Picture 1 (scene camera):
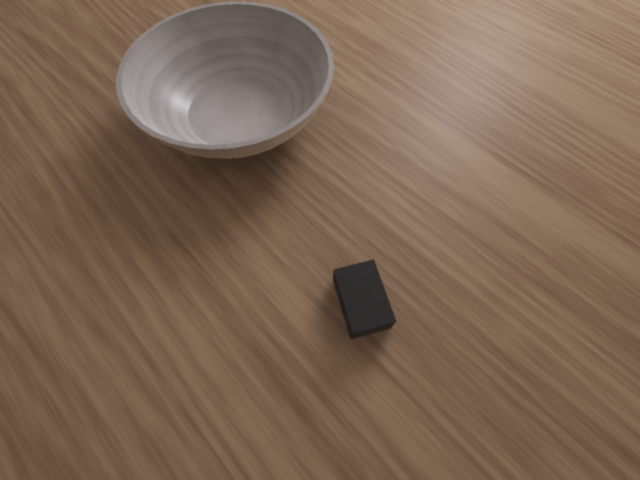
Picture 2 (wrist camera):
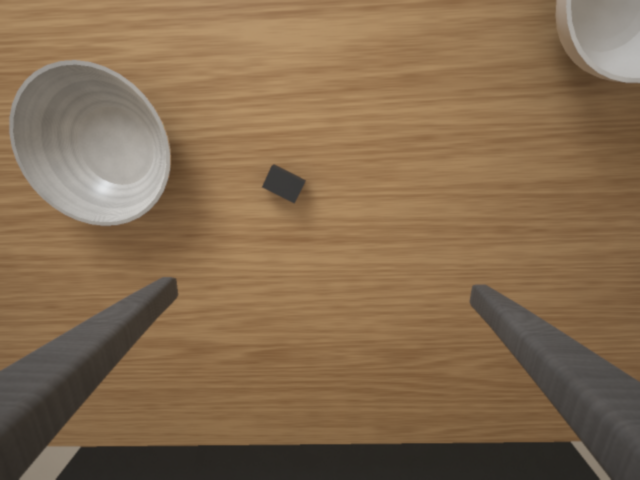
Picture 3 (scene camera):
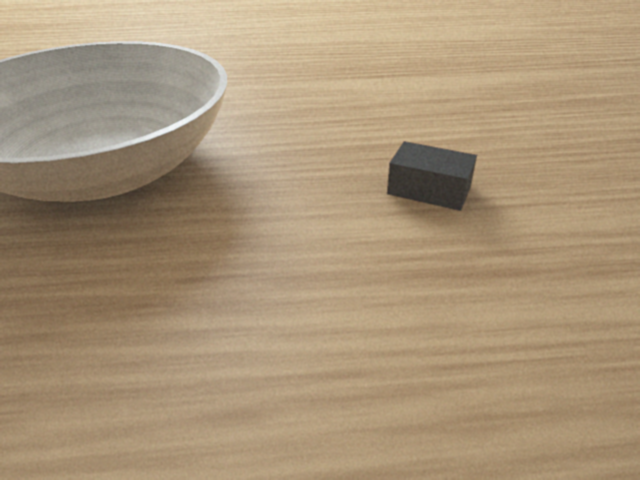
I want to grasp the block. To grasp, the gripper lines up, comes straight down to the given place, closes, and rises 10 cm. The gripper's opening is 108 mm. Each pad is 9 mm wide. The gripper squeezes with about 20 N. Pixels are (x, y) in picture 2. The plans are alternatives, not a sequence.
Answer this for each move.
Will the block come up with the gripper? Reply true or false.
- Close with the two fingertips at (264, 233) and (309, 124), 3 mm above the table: true
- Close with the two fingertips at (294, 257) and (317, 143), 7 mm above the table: false
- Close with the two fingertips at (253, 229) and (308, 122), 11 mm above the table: true
